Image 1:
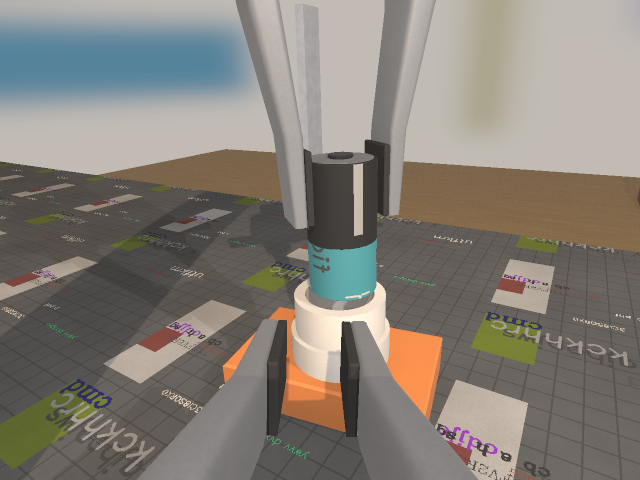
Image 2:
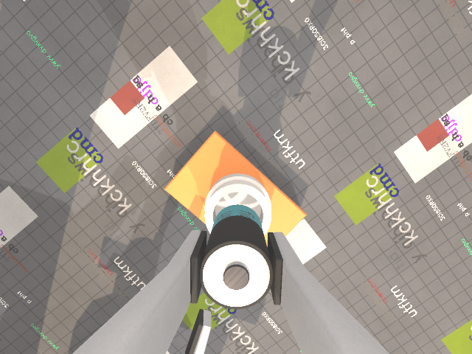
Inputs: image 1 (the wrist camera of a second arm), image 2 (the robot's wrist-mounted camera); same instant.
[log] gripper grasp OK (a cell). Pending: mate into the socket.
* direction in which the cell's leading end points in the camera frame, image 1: [0.04, 0.93, 0.35]

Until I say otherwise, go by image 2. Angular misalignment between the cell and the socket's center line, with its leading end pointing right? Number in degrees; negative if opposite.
0
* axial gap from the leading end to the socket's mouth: 5.4 mm
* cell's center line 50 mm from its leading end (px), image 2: x=236, y=276
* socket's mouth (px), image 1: x=339, y=292

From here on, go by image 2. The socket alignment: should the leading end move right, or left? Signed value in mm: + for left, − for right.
-0.4
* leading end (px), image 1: x=342, y=285

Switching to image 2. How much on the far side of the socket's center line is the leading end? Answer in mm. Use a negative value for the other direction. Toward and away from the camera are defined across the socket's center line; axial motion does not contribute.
4.4

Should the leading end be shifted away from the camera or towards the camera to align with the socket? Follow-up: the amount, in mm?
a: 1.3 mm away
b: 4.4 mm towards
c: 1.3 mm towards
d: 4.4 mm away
b
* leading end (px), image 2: x=237, y=227
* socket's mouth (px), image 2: x=238, y=216
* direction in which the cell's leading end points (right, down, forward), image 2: [-0.01, -0.16, 0.99]
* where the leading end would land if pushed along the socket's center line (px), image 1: x=343, y=297
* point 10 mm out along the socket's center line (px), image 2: x=238, y=222
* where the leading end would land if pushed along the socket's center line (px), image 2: x=237, y=224
